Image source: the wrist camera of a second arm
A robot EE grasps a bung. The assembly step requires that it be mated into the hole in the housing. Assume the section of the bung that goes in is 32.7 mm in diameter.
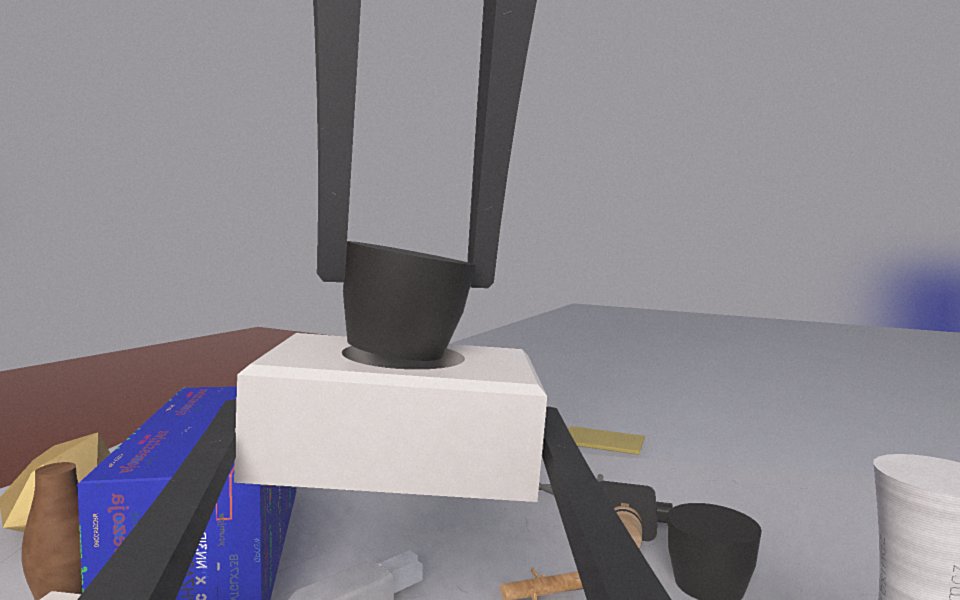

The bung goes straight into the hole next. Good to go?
No. Tilt the bung's tail end 6° left, pivoting on its leading end. Shift the bung 2 mm right. Then guide it straight in.

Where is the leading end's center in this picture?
[395, 348]

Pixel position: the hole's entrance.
[403, 354]

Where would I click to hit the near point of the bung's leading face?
[394, 358]

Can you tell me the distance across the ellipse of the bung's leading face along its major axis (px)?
96 px

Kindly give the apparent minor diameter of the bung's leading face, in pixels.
18 px

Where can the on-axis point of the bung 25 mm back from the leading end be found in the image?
[411, 257]

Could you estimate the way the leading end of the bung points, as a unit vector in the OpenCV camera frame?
[-0.18, 0.98, 0.08]

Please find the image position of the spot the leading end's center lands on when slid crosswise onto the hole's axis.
[404, 348]

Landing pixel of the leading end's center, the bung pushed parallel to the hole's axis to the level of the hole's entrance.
[395, 354]

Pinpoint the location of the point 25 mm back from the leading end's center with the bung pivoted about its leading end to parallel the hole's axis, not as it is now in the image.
[401, 256]

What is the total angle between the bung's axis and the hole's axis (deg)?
6°
